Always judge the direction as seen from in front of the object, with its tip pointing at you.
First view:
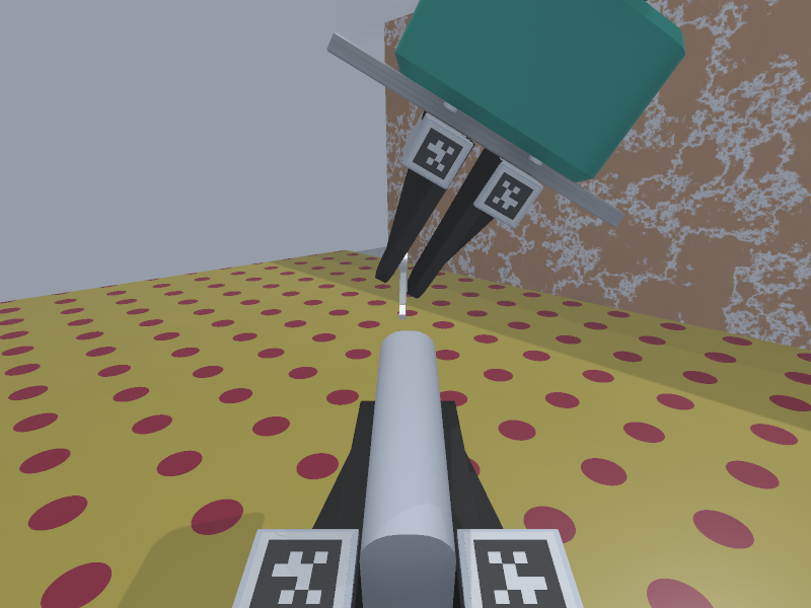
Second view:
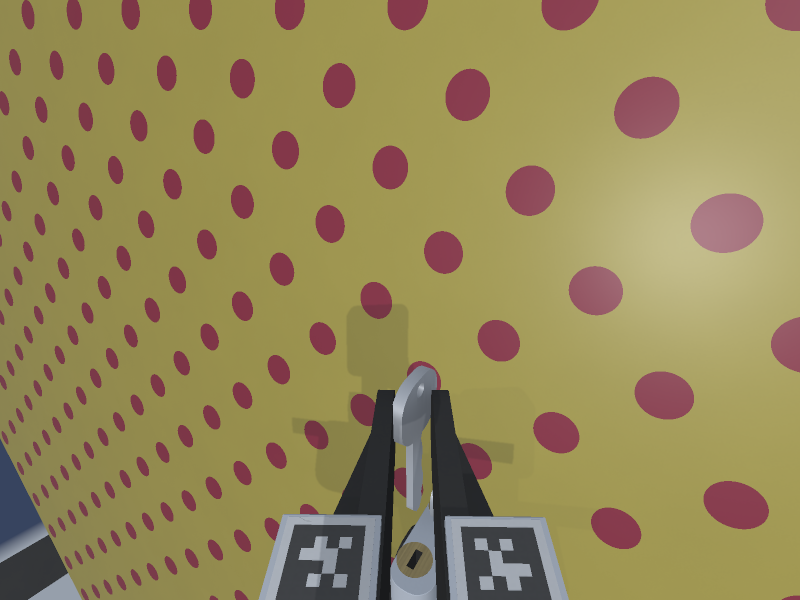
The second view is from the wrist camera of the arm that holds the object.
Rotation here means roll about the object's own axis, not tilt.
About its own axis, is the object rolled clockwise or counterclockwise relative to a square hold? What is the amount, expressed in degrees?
Counterclockwise, 29 degrees
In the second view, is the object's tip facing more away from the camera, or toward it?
Away
